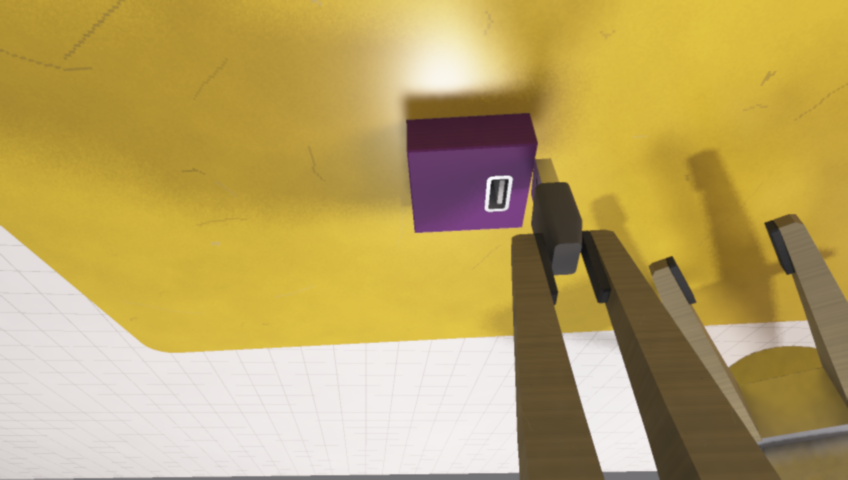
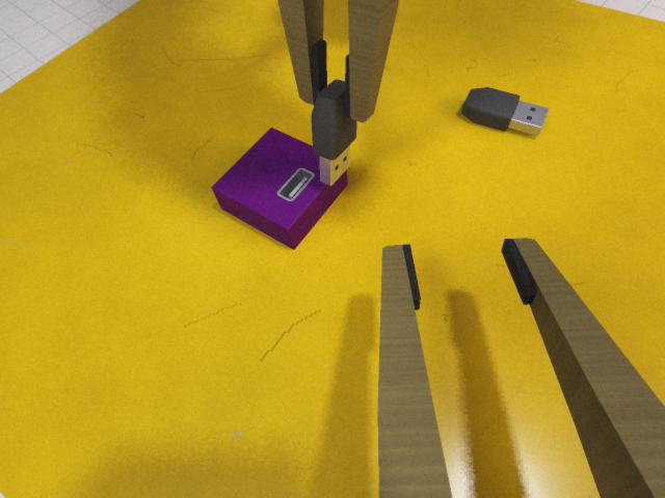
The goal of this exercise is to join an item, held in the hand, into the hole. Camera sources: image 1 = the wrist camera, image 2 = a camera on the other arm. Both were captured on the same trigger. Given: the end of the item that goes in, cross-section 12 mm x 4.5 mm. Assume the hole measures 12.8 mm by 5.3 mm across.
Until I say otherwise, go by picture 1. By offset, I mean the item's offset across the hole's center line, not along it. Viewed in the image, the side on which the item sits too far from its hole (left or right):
Right
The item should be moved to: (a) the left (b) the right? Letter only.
a
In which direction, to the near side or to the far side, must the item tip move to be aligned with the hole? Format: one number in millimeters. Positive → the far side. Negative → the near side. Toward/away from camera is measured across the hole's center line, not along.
5.9
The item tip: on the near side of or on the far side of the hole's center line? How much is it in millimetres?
near side, 5.9 mm
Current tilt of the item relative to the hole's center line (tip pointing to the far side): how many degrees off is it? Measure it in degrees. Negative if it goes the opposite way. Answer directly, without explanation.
8
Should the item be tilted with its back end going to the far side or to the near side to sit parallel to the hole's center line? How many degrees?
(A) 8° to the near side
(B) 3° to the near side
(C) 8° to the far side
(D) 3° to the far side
C
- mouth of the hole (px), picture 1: (498, 194)
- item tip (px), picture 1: (540, 176)
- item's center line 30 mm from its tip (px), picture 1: (564, 255)
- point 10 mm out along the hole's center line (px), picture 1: (502, 220)
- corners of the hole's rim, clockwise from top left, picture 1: (490, 179), (509, 178), (505, 208), (487, 209)
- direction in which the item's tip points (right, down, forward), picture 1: [0.00, -0.69, 0.72]
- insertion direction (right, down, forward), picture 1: [-0.03, -0.79, 0.62]
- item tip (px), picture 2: (335, 174)
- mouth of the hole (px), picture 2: (296, 184)
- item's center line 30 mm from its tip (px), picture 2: (334, 93)
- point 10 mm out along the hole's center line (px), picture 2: (291, 164)
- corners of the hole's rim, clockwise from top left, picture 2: (300, 169), (312, 175), (291, 199), (278, 193)
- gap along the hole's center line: 2.6 mm
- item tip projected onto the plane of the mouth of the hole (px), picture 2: (335, 179)
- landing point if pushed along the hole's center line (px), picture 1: (538, 170)
